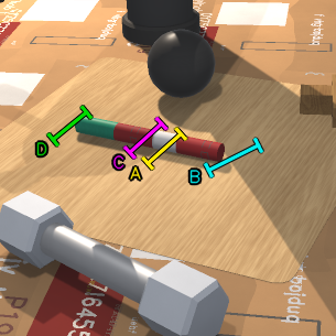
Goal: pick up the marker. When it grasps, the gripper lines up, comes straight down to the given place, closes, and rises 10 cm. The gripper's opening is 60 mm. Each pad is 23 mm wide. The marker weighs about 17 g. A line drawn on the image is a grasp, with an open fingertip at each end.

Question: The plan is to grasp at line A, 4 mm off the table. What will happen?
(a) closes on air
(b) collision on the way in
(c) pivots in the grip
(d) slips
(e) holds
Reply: e
